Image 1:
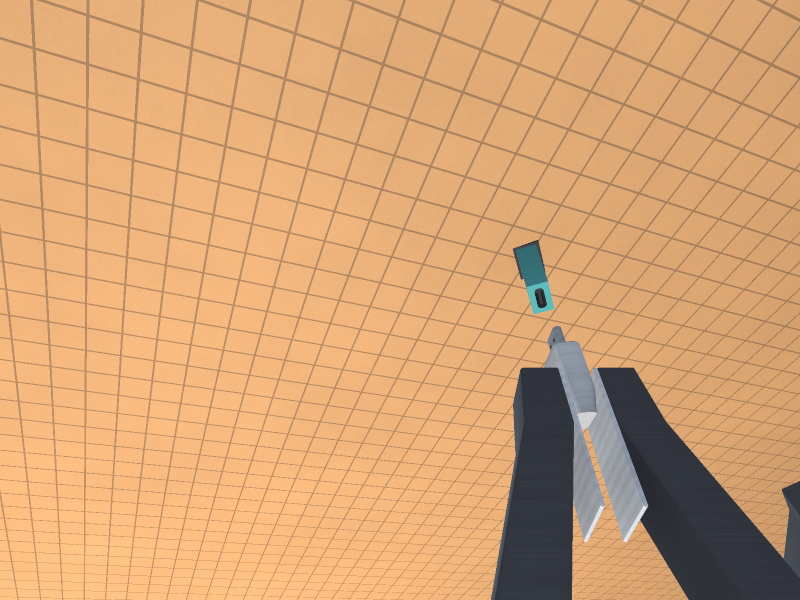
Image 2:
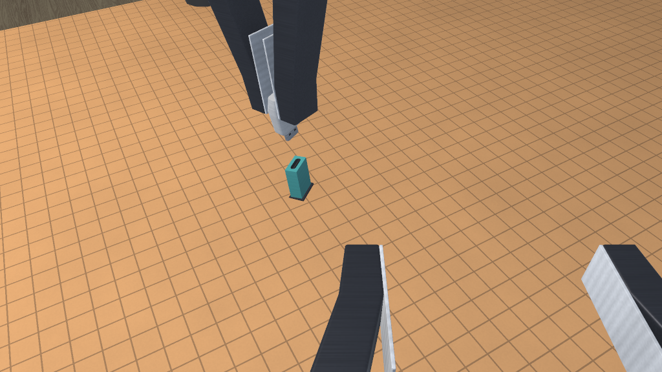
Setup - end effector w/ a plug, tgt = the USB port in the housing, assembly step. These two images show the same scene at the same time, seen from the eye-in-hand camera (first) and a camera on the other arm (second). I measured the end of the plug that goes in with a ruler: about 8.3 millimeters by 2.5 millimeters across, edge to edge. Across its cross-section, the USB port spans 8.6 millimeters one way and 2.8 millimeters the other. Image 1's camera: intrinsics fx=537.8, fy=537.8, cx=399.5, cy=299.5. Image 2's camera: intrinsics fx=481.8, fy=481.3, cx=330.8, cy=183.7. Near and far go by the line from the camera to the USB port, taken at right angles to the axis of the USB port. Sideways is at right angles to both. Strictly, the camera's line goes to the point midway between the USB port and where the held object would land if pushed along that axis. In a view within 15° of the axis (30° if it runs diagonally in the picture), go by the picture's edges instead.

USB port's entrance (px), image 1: (540, 298)
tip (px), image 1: (553, 333)
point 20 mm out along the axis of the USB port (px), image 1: (555, 346)
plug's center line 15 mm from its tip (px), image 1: (568, 380)
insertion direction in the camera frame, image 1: [-0.02, -0.68, 0.73]
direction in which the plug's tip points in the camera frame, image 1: [-0.09, -0.78, 0.62]
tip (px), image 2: (292, 135)
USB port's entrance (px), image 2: (295, 163)
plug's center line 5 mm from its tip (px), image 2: (289, 128)
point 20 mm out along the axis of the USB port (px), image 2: (288, 131)
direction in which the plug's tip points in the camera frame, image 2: [0.16, 0.63, 0.76]
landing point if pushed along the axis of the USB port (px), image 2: (297, 162)
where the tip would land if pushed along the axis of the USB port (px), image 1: (541, 294)
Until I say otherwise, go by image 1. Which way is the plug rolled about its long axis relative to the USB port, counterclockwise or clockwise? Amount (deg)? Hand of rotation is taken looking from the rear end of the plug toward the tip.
20° clockwise
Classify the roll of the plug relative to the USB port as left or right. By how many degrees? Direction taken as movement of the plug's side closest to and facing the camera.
20° right
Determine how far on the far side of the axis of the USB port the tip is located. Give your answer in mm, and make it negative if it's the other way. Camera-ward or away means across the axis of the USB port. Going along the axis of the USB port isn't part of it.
-1.3
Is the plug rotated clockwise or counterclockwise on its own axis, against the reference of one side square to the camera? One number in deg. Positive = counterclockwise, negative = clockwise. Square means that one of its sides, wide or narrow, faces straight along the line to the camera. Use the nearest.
-23
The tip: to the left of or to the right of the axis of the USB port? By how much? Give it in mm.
0.6 mm right
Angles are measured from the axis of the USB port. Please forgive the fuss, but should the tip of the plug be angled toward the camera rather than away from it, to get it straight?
No
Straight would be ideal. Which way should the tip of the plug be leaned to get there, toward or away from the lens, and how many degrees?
Away from the lens, 10°
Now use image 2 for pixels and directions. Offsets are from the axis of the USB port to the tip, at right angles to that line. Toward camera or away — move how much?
0.9 mm toward the camera.
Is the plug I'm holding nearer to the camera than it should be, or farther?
It's farther than it should be.
